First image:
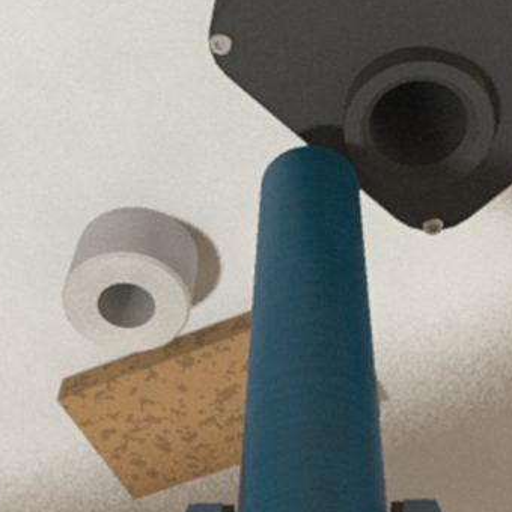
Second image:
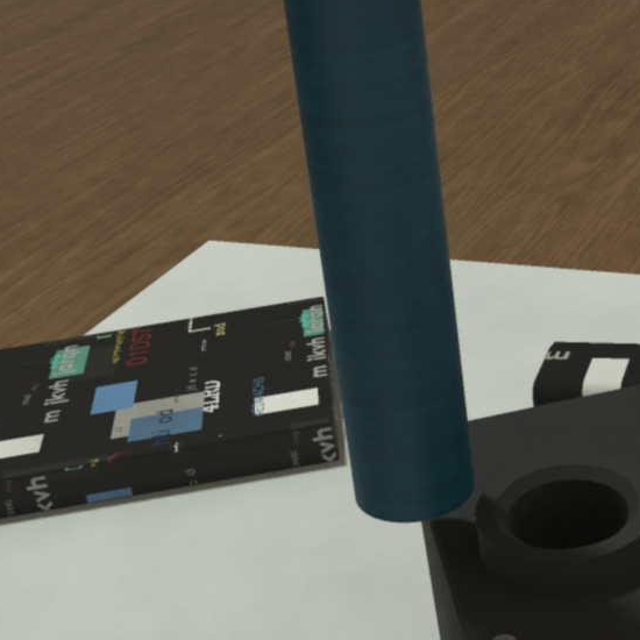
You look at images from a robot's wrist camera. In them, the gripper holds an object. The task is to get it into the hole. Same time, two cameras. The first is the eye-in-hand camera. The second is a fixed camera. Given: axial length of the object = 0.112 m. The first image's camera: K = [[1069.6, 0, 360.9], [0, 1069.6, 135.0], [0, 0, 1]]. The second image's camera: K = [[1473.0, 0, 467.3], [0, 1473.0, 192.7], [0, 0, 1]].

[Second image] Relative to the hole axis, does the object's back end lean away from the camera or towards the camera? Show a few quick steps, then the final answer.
If it were straight, the object would be seen about 57° from end-on
It's seen about 59° from end-on
Its back end leans 59 - 57 = 2° away from the camera, so its tip points towards the camera
Answer: away
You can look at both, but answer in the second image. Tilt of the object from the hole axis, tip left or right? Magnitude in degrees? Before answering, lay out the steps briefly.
Tip at (414, 488)
50 mm back along its center line: (381, 227)
If it were straight, that would be at (373, 232)
The difference has a component of 8.1 px right
At about 6.08 px/mm, that's 8.1 / 6.08 = 1.3 mm
Its back end leans asin(1.3 / 50) = 1° that way, so its tip points left
Answer: left, 1°
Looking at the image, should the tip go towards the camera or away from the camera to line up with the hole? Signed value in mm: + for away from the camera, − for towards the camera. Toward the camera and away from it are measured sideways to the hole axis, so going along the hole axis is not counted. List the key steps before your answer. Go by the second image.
The second image: tip at (414, 488), hole at (566, 504)
The first image: tip at (310, 188), hole at (419, 129)
Let g be the gap along the axis, d the offset away from the second image's camera, and s the offset to the right in the second image
s ≈ -26.1 mm
In the second image it looks 5.5 mm out along the axis: 0.83 g + 0.56 d + 0.03 s = 5.5
In the first image it looks 8.6 mm out along the axis: 0.5 g - 0.77 d - 0.38 s = 8.6
Solving: g = 4.5 mm, d = 4.6 mm
Answer: -4.6
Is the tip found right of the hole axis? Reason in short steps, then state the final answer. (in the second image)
Tip at (414, 488), hole at (566, 504)
Gap along the axis ≈ 4.5 mm
Pushed straight in, it lands at (418, 510)
Its miss has a component of 147.7 px left
Scale that way ≈ 5.66 px/mm
Offset = 147.7 / 5.66 = 26.1 mm
Answer: no
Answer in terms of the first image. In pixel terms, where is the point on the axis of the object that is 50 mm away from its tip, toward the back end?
(311, 335)
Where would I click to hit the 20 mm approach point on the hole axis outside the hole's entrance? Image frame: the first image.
(428, 178)
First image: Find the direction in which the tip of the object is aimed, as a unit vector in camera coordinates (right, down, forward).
[-0.05, -0.47, 0.88]
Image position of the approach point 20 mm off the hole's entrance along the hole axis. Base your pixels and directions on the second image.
(555, 406)
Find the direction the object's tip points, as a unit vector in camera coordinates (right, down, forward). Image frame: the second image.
[0.10, 0.93, 0.35]
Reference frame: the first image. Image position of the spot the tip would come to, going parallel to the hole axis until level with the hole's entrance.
(309, 177)
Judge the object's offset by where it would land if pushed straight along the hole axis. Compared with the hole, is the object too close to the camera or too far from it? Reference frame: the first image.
Too far
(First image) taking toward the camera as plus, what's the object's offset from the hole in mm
-9.9 mm
